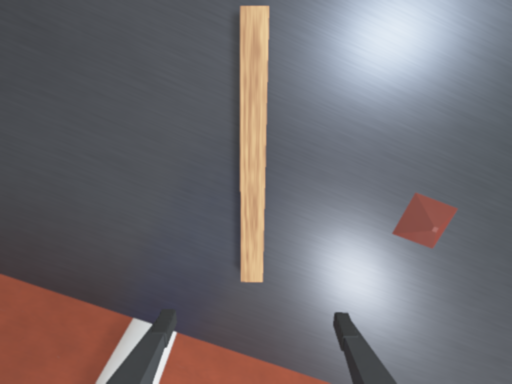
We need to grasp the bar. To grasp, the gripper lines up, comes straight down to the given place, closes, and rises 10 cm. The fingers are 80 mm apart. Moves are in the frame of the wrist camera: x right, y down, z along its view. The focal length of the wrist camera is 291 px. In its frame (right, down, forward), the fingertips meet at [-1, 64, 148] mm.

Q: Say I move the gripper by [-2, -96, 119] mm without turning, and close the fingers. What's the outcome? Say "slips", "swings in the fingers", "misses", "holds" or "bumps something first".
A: holds

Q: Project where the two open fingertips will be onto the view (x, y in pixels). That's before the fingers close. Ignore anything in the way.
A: [209, 156] and [296, 157]
